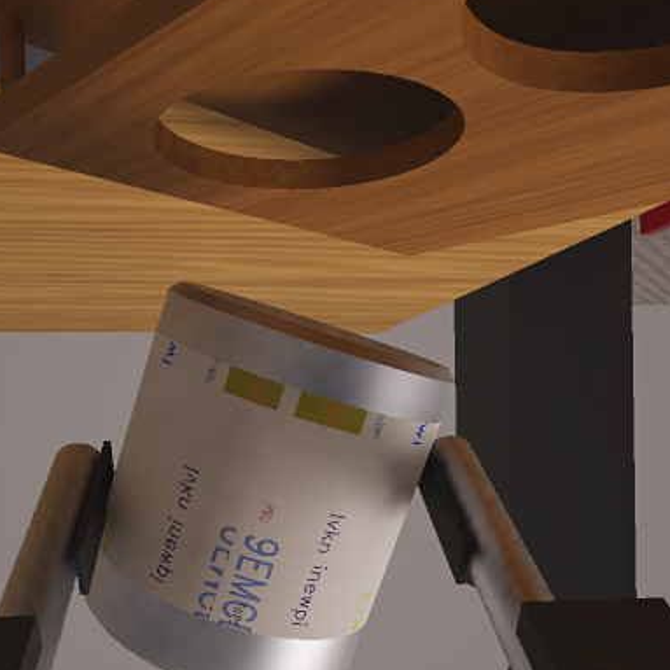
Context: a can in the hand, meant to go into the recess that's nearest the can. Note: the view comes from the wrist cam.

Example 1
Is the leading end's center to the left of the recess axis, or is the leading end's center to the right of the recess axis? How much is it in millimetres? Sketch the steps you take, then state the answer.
Leading end at [315, 324], recess at [306, 140]
Gap along the axis ≈ 36.7 mm
Pushed straight in, it lands at [311, 133]
Its miss has a component of 4.9 px to the right
Scale that way ≈ 5.13 px/mm
Offset = 4.9 / 5.13 = 1.0 mm
=> Right, 1.0 mm
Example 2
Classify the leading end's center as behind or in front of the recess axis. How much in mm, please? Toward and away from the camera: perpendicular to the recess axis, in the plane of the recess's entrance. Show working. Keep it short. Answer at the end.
Leading end at [315, 324], recess at [306, 140]
Gap along the axis ≈ 36.7 mm
Pushed straight in, it lands at [311, 133]
Its miss has a component of 7.7 px toward the viewer
Scale that way ≈ 1.94 px/mm
Offset = 7.7 / 1.94 = 4.0 mm
=> In front, 4.0 mm
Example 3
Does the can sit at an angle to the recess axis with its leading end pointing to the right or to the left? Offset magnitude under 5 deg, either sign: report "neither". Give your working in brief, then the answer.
Leading end at [315, 324]
50 mm back along its center line: [237, 558]
If it were straight, that would be at [319, 582]
The difference has a component of 83.6 px to the left
At about 5.0 px/mm, that's 83.6 / 5.0 = 16.7 mm
Its tail end leans asin(16.7 / 50) = 20° that way, so its leading end points to the right
=> Right
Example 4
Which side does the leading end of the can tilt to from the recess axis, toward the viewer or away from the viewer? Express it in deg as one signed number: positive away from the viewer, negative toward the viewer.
-10
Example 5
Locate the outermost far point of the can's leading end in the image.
[321, 322]
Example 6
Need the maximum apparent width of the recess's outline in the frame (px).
312 px
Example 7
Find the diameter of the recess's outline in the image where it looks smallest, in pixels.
119 px
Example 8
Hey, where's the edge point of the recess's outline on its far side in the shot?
[308, 189]
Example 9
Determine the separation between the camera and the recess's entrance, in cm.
16.7 cm
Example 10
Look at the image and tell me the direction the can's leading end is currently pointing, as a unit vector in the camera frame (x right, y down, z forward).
[0.31, -0.93, -0.19]
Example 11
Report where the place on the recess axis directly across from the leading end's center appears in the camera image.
[310, 327]
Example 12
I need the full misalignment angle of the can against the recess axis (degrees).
22 deg
